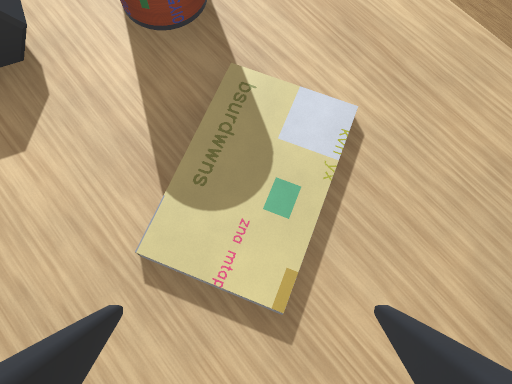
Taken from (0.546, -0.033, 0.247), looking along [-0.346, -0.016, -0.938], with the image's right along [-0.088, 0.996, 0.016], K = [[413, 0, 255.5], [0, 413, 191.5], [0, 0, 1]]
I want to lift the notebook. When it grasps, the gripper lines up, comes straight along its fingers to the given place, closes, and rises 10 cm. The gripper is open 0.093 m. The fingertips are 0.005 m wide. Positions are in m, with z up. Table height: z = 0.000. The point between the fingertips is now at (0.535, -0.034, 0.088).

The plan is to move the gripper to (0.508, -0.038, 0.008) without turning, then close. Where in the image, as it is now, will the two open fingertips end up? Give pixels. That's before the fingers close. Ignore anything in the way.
(167, 272) and (328, 272)

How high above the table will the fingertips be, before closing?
0.008 m

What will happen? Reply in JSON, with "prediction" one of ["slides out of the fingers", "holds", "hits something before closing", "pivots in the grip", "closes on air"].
{"prediction": "slides out of the fingers"}

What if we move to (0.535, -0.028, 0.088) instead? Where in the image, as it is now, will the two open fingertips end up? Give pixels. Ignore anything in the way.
(141, 312) and (392, 312)

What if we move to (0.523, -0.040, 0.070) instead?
(127, 284) and (348, 284)
